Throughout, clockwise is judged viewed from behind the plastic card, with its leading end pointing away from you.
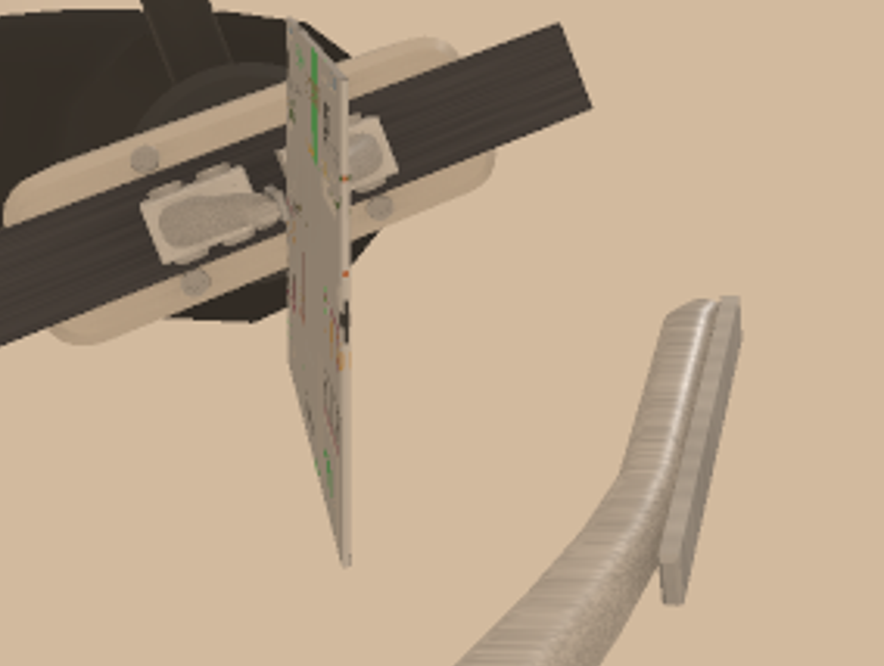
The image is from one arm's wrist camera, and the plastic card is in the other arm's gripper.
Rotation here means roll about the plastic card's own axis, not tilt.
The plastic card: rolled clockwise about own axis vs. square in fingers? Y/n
No
